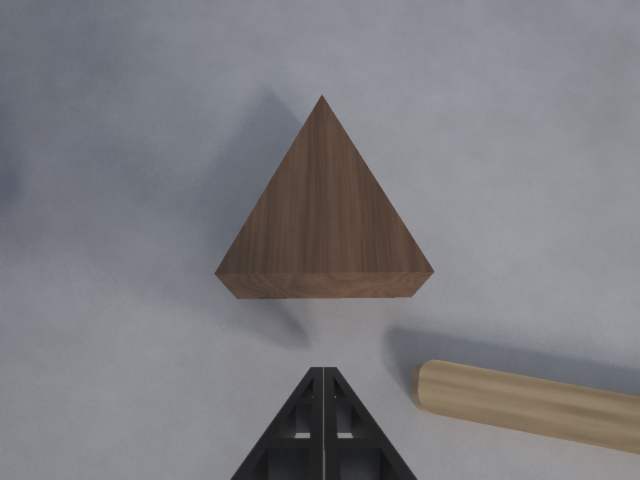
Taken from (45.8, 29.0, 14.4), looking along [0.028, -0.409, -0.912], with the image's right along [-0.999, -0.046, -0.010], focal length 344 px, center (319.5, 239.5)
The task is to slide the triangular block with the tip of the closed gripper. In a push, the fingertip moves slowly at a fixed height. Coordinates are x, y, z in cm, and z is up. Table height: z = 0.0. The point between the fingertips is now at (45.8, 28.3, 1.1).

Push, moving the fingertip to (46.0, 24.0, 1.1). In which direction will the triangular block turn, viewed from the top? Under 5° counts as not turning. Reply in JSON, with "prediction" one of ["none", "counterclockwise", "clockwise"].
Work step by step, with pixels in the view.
The push goes from (323, 373) to (324, 261).
In the view, it goes mostly up.
The center of mass is at (323, 223). Projected to the push's height, it's at (323, 229).
The push's line passes through the center of mass.
Pushing up, through the center of mass, slides it with almost no turn.
Answer: {"prediction": "none"}

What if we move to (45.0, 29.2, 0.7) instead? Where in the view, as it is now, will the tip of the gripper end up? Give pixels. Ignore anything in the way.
(343, 401)

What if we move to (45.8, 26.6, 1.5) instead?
(325, 323)
